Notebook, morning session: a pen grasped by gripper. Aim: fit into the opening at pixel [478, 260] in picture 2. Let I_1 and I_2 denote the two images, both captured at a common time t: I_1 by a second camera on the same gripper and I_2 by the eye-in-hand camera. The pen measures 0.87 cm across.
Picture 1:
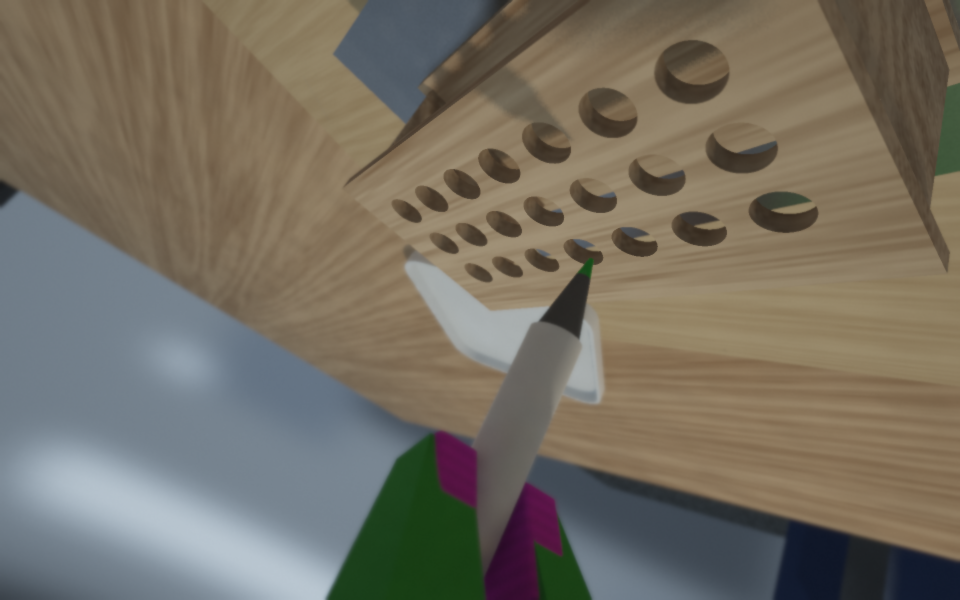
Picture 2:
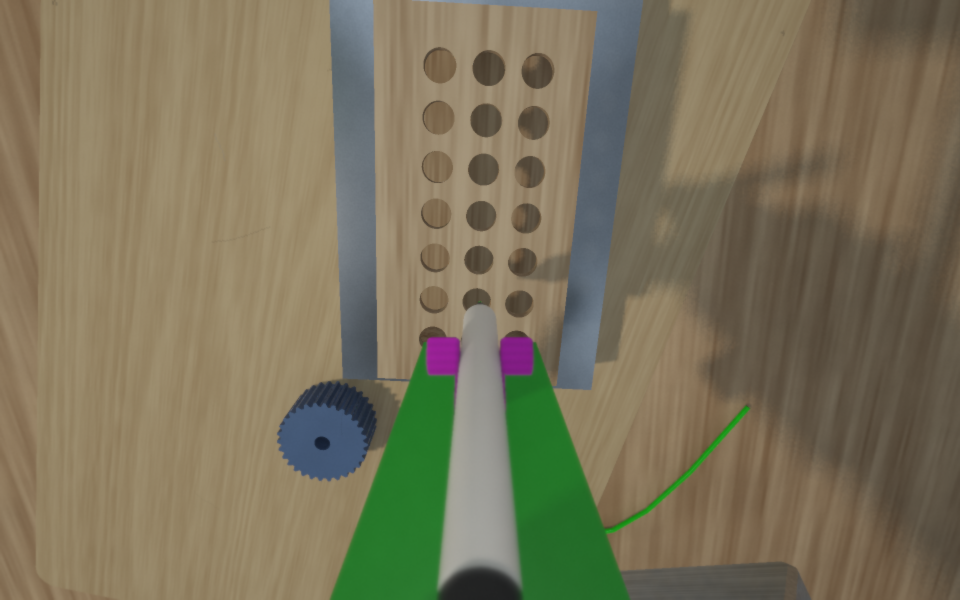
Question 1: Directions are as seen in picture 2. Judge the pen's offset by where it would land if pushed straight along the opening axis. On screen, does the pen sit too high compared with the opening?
No

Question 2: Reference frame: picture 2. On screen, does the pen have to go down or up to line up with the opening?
Up

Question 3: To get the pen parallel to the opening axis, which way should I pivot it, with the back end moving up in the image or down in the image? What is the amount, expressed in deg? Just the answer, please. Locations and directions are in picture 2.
0°

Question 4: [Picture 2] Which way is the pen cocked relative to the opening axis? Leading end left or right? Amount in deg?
0°
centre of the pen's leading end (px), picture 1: (591, 259)
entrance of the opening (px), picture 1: (592, 196)
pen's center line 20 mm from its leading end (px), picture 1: (543, 364)
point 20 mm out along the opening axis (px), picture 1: (552, 278)
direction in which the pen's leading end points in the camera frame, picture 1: [0.44, -0.82, 0.37]
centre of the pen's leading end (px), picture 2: (480, 302)
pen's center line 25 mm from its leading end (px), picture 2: (480, 333)
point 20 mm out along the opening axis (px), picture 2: (478, 275)
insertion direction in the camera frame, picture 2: [0.00, -0.30, 0.95]
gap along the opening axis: 17.7 mm
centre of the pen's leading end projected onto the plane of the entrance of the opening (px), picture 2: (480, 286)
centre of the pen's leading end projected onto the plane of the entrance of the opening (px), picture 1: (627, 181)
